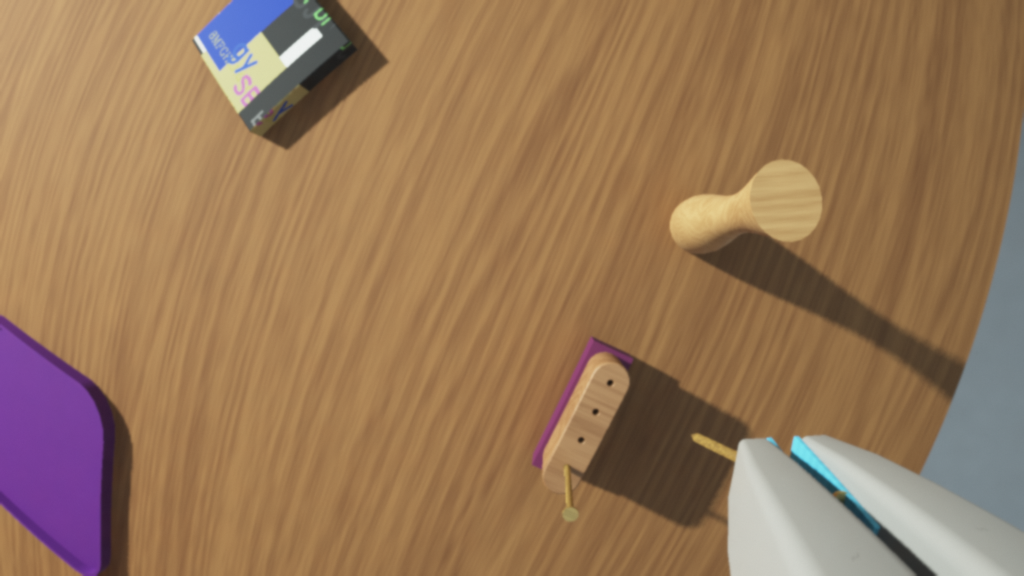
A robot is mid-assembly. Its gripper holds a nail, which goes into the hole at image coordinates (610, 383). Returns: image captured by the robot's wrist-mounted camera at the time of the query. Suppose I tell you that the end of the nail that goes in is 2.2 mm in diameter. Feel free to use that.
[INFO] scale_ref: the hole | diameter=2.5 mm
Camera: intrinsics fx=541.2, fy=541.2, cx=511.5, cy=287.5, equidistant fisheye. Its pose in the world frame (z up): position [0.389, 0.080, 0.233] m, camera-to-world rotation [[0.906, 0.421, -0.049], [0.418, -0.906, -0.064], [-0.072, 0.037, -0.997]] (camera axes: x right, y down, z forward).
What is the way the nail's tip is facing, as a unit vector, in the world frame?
[-0.10, -0.15, -0.98]
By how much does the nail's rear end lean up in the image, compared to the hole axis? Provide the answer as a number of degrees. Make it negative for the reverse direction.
+5.4
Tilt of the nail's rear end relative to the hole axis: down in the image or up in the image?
up
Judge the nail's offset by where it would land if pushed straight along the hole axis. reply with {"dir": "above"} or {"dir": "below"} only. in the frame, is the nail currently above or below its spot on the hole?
{"dir": "below"}
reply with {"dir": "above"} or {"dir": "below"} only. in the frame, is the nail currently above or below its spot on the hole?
{"dir": "below"}
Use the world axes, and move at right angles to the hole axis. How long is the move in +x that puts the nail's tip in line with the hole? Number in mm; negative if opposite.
-14.3
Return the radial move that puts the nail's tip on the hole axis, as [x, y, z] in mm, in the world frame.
[-14.3, -5.2, 0.0]
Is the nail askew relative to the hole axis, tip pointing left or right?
left
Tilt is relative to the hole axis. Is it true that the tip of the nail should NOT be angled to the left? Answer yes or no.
yes
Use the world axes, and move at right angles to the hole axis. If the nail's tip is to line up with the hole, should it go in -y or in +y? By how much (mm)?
5.2 mm -y
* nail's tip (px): (691, 435)
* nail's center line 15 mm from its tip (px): (716, 447)
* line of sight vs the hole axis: 13.8°
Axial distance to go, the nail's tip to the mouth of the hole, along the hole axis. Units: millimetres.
Hard to tell from nearly end-on: about 51 to 72 mm. A side view would settle it.
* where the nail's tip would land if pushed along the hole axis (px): (651, 386)
